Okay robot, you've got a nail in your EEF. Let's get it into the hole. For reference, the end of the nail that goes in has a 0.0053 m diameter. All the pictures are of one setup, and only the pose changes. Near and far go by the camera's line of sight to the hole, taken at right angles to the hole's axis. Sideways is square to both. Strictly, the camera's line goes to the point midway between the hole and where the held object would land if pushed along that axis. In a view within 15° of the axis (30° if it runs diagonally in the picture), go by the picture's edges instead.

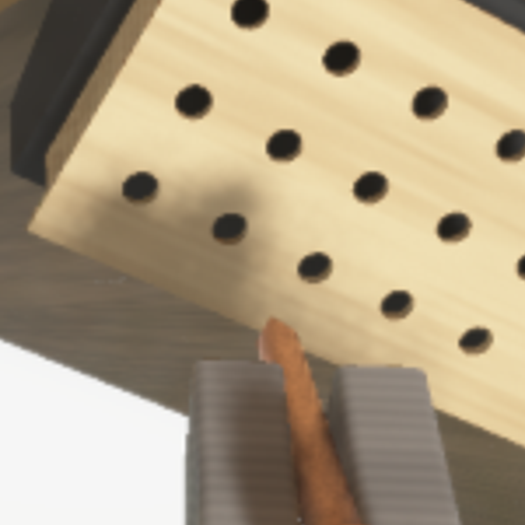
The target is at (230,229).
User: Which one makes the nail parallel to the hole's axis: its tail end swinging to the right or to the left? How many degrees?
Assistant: right, 2°
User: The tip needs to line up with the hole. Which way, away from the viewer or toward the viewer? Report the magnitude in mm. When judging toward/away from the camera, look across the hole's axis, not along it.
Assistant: 0 mm
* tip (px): (271,318)

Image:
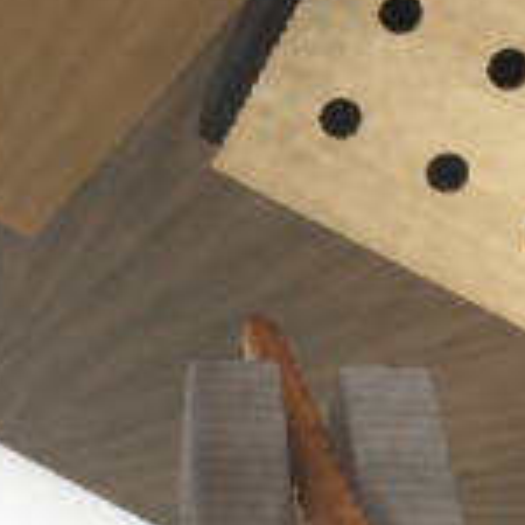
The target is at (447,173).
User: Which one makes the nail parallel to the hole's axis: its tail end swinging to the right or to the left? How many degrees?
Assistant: left, 7°
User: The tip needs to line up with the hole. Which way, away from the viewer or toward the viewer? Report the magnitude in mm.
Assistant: toward, 10 mm
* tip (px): (252,312)

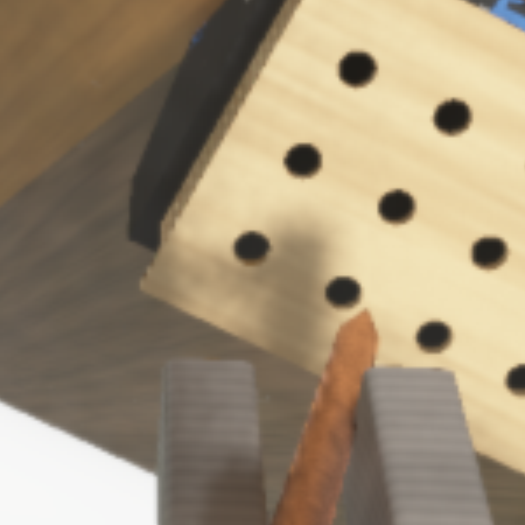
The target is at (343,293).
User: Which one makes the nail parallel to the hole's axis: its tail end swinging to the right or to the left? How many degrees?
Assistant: right, 16°
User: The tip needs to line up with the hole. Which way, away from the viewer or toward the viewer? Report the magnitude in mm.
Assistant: away, 7 mm
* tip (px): (366,311)

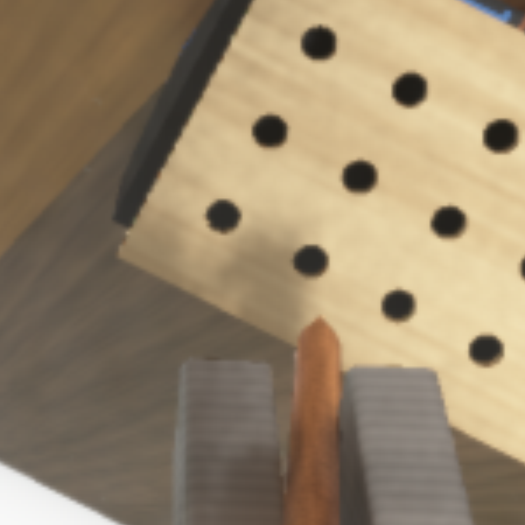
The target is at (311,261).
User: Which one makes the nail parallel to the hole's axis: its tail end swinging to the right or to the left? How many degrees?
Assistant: right, 6°
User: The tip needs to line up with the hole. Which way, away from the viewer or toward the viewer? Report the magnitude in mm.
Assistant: away, 3 mm
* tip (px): (320,318)

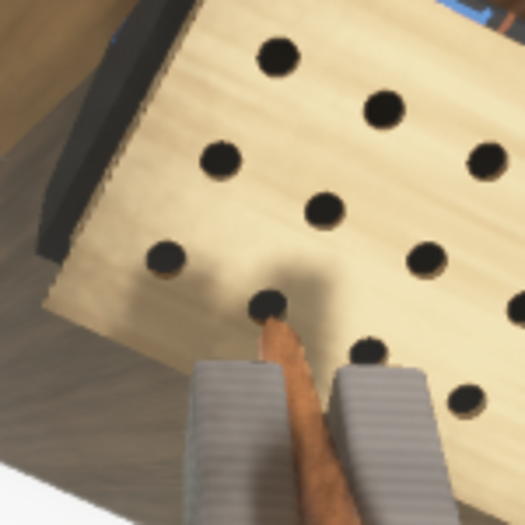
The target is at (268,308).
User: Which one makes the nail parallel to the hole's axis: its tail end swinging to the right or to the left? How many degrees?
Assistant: 0°
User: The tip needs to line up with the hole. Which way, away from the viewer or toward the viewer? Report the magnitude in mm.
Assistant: 0 mm
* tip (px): (271,318)

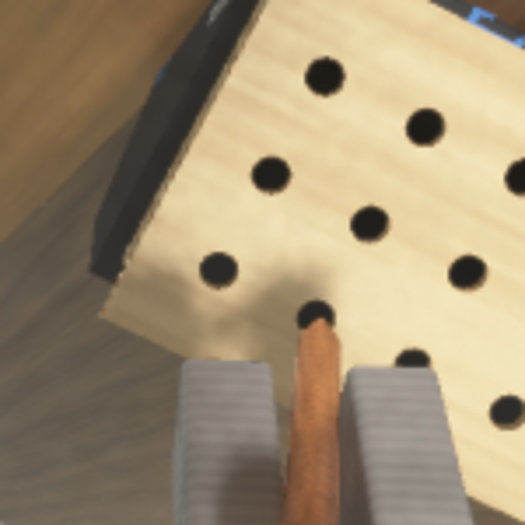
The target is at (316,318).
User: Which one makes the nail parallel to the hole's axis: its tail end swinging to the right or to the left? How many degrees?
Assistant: right, 10°
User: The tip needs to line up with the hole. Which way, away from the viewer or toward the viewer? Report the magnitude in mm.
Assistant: away, 4 mm
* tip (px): (320,320)

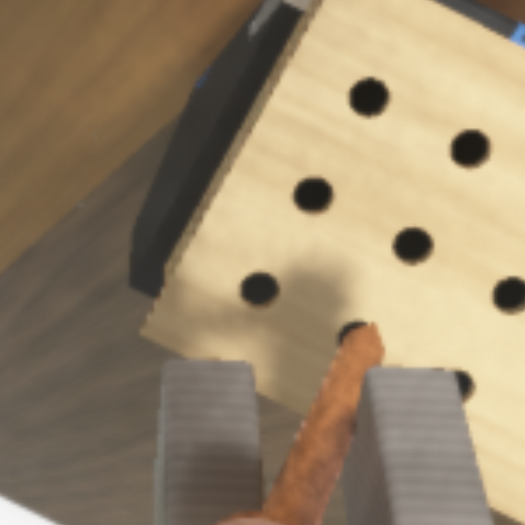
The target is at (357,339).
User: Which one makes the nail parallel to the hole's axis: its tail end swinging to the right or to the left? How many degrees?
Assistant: right, 17°
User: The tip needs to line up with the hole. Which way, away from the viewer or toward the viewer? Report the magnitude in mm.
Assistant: away, 6 mm
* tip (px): (373,325)
